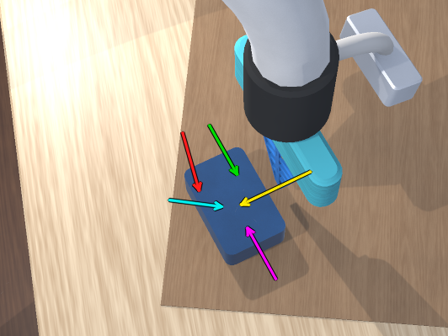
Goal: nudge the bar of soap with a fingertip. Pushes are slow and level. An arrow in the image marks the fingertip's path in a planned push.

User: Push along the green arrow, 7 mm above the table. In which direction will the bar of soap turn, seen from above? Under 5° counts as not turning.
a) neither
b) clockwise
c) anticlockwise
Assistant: b
